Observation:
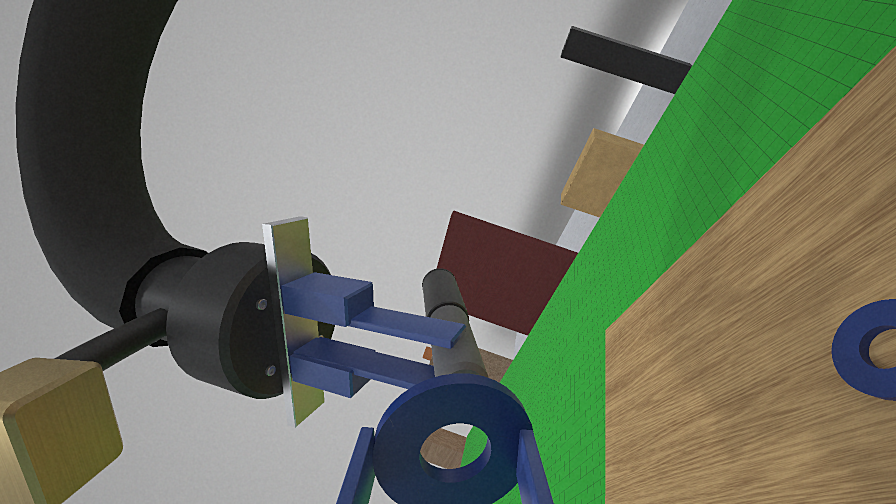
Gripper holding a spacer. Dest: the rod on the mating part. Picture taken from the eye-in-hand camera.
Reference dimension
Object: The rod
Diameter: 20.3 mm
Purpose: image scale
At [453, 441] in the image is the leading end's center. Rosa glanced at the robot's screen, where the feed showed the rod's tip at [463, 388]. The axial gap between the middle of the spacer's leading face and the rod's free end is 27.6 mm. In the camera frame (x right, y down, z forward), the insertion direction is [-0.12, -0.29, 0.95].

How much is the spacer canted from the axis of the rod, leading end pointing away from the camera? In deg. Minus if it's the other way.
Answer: 0
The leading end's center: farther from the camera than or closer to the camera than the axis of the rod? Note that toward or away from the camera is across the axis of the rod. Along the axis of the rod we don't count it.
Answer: closer
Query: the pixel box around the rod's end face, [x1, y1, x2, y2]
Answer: [442, 369, 485, 406]
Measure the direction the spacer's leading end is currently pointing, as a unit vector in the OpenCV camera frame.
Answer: [-0.14, -0.29, 0.95]
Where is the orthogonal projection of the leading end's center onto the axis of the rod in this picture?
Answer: [476, 443]
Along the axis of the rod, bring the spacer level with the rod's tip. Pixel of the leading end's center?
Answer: [444, 385]
